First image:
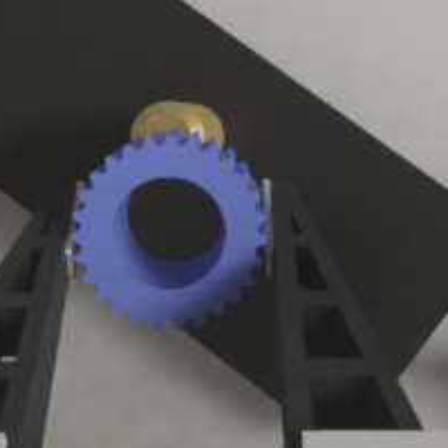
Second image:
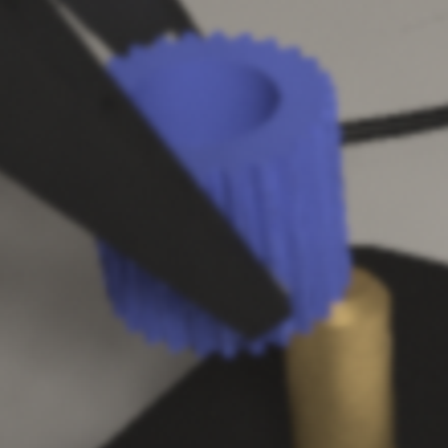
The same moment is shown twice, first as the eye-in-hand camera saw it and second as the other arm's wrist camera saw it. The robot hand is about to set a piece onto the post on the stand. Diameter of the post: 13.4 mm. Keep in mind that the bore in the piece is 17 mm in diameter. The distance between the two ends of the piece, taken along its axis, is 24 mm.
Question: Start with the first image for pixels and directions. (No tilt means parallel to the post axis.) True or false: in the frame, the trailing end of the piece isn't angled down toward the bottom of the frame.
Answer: False

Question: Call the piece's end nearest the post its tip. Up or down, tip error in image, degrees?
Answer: Up 2.0°

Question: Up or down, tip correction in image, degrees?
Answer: Down 2.0°

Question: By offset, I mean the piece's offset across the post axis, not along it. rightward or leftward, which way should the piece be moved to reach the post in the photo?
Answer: leftward

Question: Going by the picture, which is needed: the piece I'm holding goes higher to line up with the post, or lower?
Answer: higher

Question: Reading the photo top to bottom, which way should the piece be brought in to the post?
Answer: Toward the top

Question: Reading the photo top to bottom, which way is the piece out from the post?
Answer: Toward the bottom

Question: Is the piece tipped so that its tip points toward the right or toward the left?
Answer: Its tip points toward the left.

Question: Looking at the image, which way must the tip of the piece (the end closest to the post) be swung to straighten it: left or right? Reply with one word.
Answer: right
